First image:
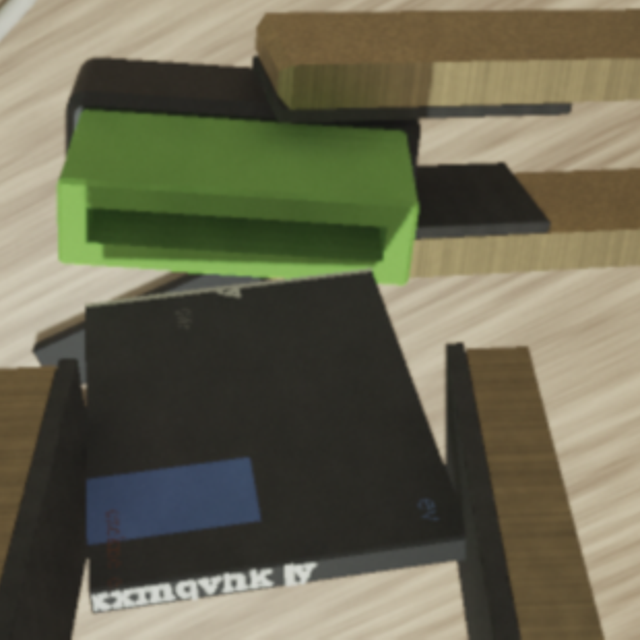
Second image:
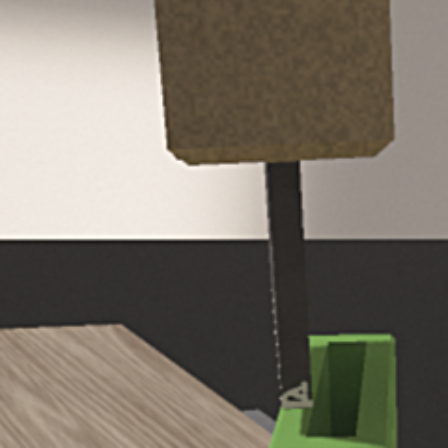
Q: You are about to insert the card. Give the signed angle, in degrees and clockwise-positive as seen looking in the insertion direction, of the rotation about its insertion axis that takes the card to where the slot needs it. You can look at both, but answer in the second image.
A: +7°
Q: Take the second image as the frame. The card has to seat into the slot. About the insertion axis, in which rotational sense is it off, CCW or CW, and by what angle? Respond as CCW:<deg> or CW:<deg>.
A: CCW:7
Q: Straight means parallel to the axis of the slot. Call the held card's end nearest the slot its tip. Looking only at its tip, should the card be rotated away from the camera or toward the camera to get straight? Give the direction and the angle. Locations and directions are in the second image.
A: Toward the camera, 8°
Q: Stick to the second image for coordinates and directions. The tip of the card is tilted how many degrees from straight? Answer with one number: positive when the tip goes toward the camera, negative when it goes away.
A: -8°
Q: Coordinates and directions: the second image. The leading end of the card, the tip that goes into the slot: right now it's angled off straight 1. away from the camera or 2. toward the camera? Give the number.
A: 1
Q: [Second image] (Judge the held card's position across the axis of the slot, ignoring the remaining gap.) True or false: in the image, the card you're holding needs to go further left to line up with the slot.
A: False
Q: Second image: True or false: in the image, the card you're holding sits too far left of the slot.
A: True
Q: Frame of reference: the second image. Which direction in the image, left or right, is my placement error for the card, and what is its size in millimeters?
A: Left, 4 mm
